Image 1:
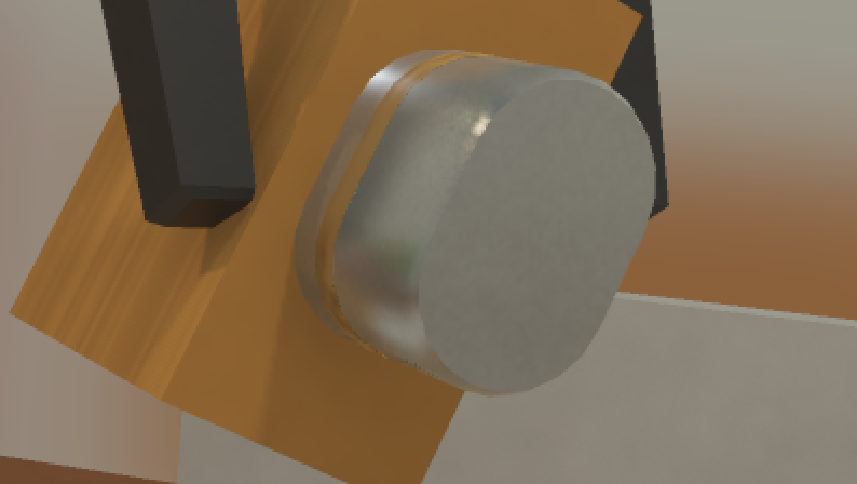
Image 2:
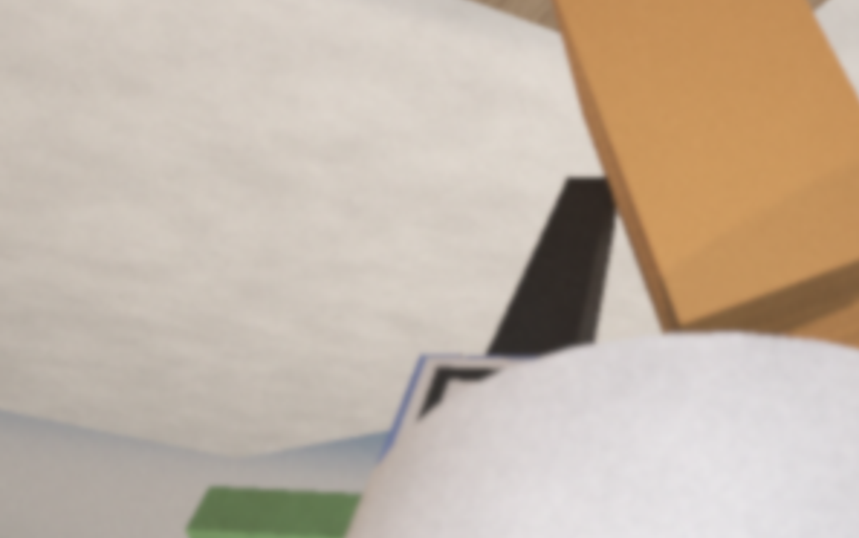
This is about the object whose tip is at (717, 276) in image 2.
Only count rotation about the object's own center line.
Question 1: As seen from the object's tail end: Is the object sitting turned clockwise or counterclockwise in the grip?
Counterclockwise

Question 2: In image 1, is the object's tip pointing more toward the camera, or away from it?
Toward

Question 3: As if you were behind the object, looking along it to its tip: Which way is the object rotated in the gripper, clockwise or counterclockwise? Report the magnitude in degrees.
Counterclockwise, 23°
